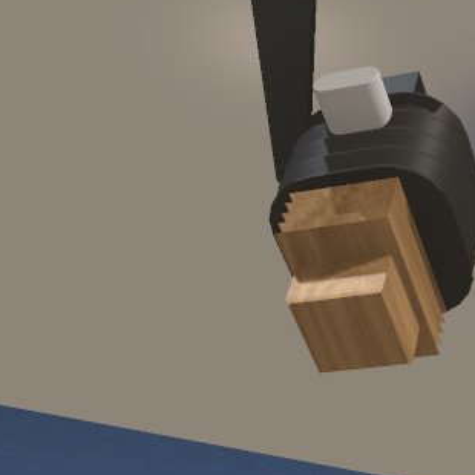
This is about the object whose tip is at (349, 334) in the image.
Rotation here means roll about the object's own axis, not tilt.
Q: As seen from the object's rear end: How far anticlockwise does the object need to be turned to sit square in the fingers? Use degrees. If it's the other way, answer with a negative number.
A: 17
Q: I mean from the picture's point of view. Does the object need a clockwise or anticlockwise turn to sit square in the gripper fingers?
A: clockwise
